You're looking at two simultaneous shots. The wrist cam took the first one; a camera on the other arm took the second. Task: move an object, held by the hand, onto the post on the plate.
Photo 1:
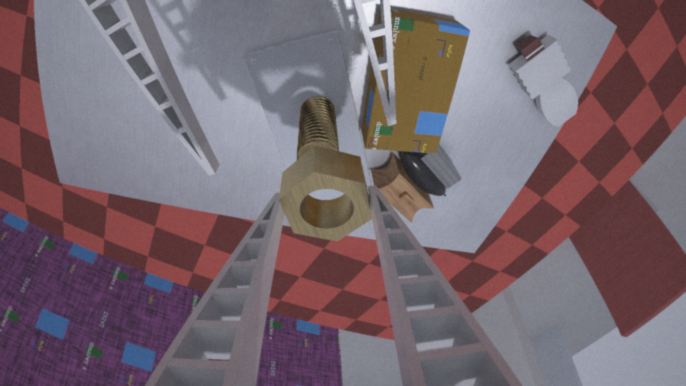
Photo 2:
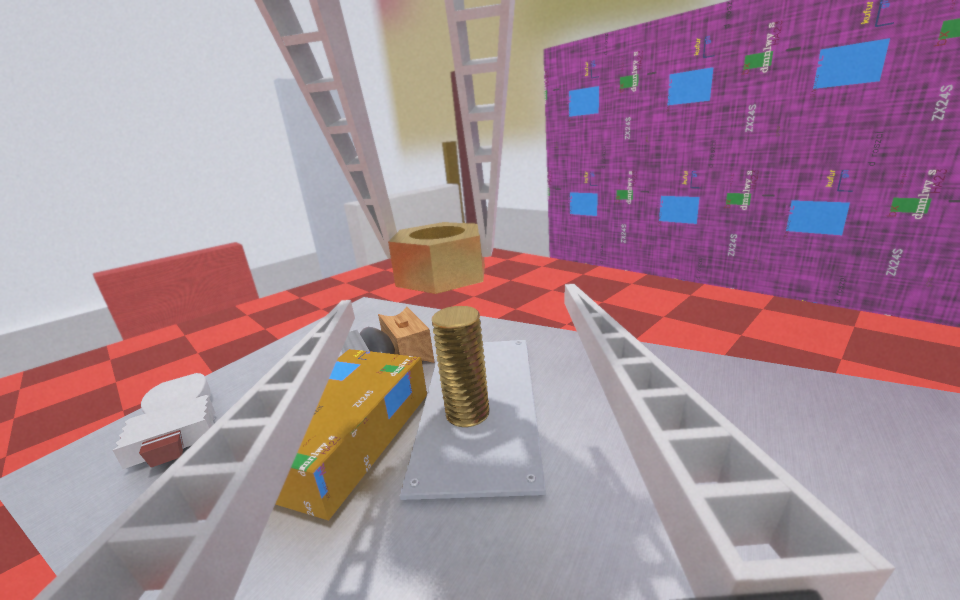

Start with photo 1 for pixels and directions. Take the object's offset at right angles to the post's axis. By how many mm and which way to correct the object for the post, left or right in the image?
3.8 mm left
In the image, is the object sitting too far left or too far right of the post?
Right
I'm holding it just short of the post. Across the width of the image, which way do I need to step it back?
To the left.
